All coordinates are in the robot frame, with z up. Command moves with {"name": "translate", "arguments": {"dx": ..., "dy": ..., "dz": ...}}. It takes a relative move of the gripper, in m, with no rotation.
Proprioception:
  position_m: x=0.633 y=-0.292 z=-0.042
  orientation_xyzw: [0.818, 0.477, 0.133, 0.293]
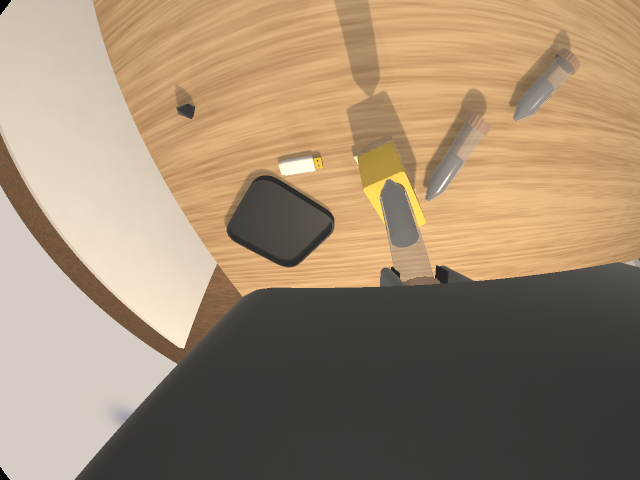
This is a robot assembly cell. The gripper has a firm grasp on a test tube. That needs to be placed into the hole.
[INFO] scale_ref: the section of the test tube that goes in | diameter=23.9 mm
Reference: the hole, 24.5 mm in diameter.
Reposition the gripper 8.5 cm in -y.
{"name": "translate", "arguments": {"dx": 0.000, "dy": -0.085, "dz": 0.000}}
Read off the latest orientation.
[0.818, 0.477, 0.133, 0.293]
